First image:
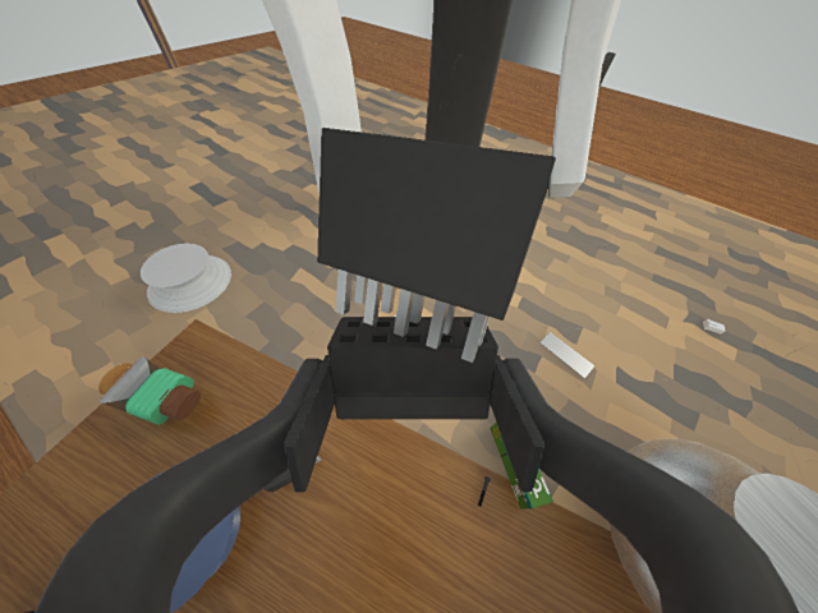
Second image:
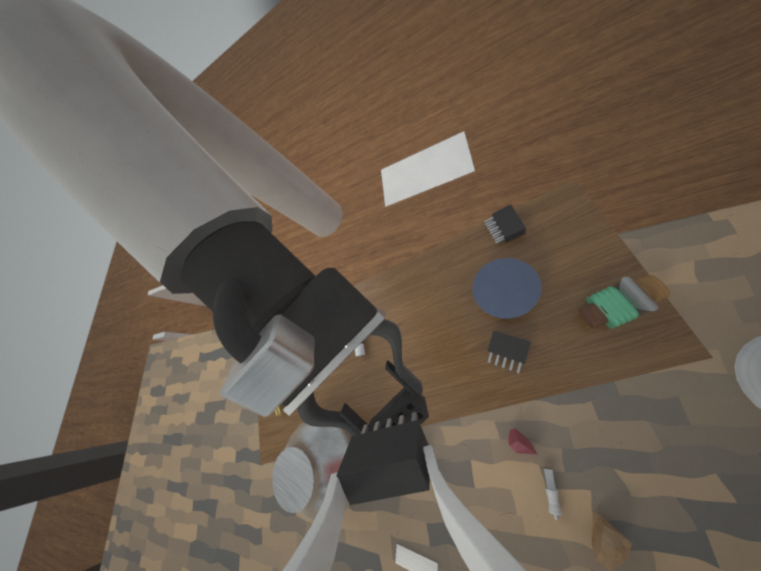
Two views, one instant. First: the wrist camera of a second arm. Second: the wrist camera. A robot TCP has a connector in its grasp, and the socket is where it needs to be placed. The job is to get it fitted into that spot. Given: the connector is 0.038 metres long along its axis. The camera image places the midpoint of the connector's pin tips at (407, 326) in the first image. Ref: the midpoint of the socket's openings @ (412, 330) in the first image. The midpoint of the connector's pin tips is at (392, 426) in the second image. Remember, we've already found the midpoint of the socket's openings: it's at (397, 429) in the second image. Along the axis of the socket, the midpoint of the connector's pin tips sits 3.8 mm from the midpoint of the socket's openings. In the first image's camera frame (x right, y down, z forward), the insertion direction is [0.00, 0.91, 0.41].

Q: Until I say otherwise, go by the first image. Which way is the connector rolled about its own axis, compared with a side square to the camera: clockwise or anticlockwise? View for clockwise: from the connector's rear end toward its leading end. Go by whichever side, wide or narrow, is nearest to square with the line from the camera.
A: clockwise

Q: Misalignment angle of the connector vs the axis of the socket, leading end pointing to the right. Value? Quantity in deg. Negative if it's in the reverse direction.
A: -9

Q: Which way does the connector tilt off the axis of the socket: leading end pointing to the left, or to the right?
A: left

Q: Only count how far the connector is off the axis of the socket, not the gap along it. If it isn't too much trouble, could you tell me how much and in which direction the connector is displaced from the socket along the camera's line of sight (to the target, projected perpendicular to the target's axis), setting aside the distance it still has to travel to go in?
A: 5.1 mm toward the camera

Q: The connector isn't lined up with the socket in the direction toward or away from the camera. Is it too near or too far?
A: Too near

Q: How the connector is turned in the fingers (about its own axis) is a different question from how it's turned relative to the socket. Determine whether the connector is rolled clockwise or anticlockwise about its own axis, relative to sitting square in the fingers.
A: anticlockwise

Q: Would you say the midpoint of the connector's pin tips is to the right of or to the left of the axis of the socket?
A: left

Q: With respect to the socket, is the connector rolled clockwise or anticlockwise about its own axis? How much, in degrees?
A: clockwise, 25 degrees

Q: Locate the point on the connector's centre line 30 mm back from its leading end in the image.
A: (431, 194)

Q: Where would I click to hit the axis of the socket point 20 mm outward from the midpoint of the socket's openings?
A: (412, 254)

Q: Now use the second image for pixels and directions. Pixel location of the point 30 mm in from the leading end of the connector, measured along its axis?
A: (384, 468)

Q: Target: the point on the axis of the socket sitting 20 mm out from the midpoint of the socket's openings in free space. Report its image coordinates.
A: (396, 451)

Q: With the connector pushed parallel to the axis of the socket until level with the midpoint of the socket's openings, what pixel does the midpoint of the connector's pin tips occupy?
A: (392, 422)

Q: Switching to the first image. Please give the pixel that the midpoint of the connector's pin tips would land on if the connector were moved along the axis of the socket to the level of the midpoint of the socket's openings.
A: (407, 340)
